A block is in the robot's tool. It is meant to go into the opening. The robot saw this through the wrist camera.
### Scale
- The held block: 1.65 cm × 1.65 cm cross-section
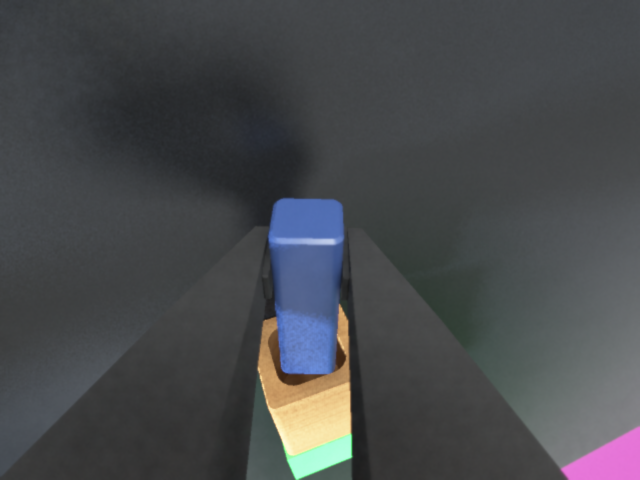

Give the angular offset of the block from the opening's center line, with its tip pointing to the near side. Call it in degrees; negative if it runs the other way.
+1
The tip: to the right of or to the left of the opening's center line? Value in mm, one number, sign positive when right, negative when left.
+1
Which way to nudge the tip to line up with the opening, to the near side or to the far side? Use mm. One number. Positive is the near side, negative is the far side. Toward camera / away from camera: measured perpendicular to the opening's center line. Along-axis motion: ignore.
-5
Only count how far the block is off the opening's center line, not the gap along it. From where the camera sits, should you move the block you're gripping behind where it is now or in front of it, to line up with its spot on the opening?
Behind
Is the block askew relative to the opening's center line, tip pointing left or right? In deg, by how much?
left, 7°
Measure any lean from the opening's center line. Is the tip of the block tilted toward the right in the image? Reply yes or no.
no
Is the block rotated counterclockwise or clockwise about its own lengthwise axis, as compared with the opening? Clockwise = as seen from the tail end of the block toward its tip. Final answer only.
clockwise
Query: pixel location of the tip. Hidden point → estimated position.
(308, 352)
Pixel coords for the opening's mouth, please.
(306, 348)
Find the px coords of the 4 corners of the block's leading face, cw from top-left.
(287, 332), (332, 333), (332, 373), (283, 372)
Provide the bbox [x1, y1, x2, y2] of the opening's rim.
[264, 311, 351, 391]
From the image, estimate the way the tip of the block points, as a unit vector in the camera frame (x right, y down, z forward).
[-0.01, 0.74, 0.68]
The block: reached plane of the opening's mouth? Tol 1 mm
no
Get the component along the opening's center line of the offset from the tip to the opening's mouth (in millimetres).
5 mm
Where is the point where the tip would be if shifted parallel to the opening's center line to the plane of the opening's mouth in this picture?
(310, 359)
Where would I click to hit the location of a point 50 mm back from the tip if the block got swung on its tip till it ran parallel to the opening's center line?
(282, 235)
